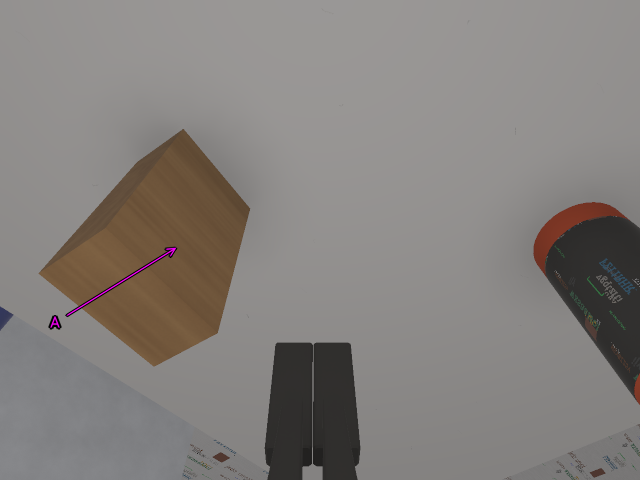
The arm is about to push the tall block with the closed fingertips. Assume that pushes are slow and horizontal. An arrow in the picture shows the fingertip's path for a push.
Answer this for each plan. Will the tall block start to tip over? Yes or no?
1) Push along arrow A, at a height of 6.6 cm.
Yes
